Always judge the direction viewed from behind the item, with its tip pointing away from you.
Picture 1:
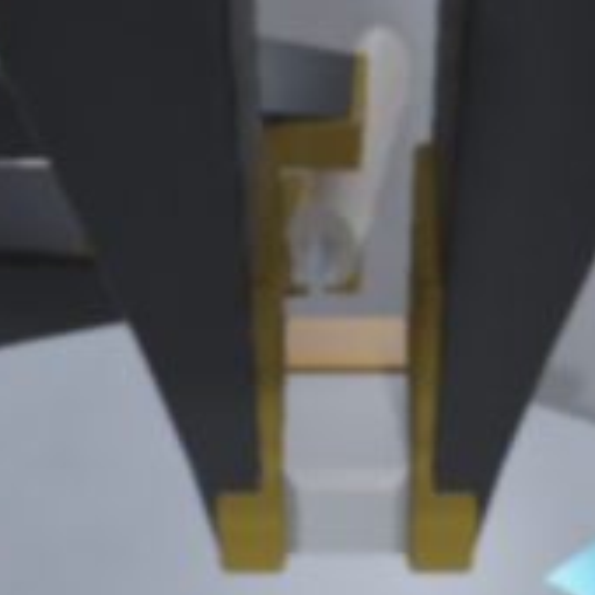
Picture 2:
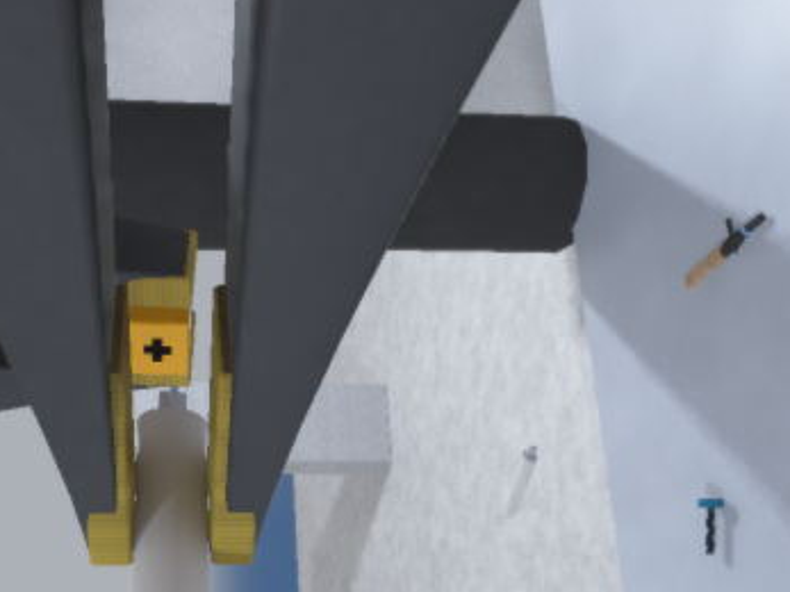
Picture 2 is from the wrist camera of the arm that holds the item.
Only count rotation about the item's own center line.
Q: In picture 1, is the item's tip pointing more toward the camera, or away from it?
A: toward
